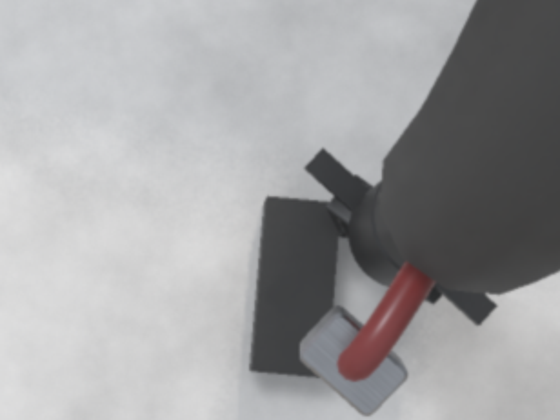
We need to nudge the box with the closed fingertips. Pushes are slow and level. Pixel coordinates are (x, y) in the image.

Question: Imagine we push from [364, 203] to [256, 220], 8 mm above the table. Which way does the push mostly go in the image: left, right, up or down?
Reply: left

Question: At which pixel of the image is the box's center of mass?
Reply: [294, 287]

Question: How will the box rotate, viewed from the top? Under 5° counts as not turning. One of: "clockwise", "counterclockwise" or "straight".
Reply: counterclockwise
